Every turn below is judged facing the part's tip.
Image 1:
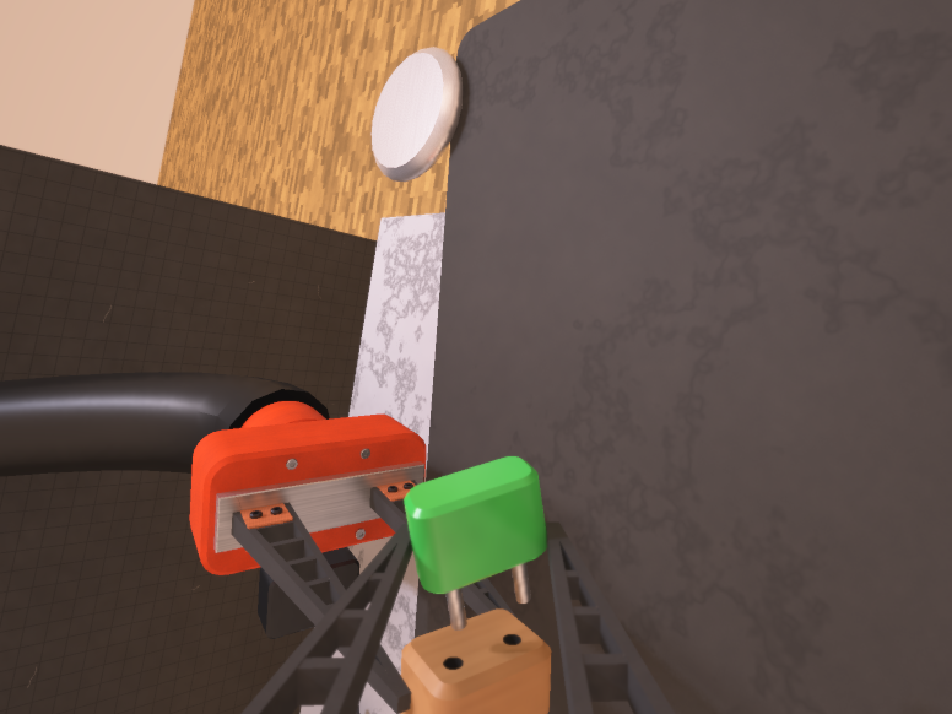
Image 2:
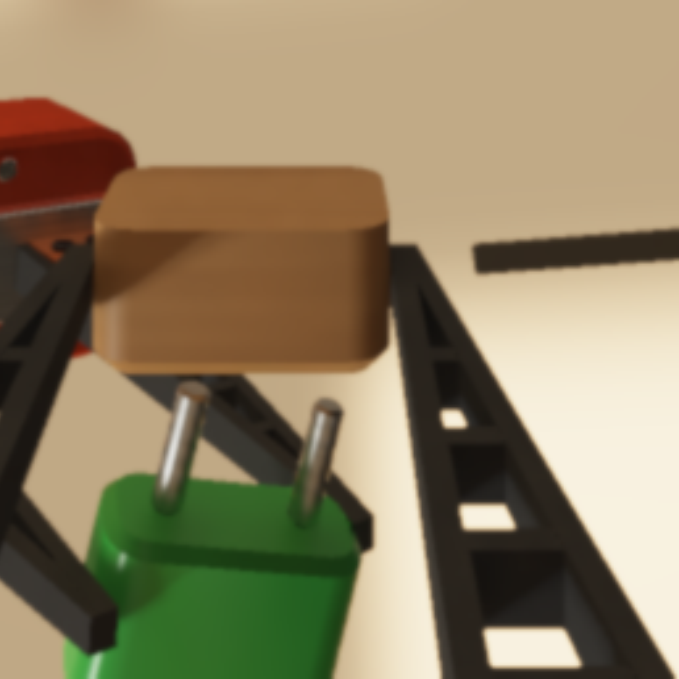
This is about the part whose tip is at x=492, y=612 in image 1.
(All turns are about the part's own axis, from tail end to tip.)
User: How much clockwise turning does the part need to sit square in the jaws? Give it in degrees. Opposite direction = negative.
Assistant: -21

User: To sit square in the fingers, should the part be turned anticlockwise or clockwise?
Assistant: anticlockwise
